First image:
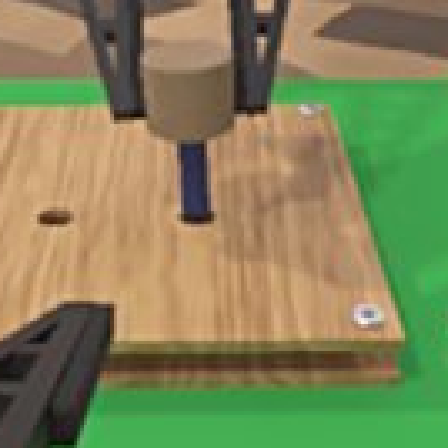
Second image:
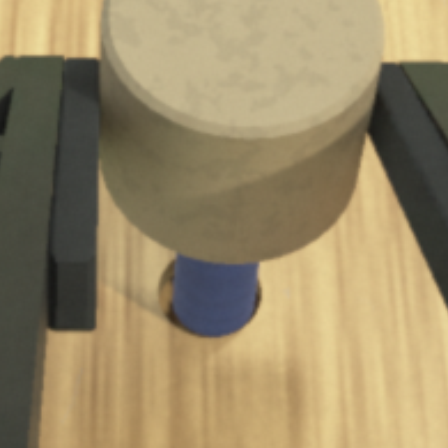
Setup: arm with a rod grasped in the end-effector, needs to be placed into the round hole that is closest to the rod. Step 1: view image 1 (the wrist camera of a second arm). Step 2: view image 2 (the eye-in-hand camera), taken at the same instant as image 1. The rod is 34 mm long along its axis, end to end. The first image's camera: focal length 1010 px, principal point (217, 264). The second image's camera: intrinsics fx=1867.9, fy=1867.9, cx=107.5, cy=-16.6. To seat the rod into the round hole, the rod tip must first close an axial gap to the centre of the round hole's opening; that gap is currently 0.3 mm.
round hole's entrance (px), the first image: (197, 216)
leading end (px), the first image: (195, 212)
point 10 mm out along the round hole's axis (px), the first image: (196, 172)
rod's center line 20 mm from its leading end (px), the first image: (190, 123)
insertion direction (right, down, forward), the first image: [0.00, 0.86, 0.51]
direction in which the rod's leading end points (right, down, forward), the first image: [0.04, 0.86, 0.51]
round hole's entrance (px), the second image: (209, 291)
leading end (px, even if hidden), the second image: (212, 305)
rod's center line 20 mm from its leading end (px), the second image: (228, 153)
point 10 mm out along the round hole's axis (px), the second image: (210, 220)
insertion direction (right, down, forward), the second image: [0.03, 0.64, 0.77]
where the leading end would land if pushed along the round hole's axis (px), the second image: (212, 307)
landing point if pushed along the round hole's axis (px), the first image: (195, 213)
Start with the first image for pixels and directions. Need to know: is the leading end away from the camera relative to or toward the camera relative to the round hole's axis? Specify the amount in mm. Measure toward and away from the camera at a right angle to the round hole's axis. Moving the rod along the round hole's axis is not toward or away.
1.3 mm away
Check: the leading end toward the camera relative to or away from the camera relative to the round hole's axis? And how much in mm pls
1.3 mm away
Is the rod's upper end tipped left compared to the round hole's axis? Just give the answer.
yes
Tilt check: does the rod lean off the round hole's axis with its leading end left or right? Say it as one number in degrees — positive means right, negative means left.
+3
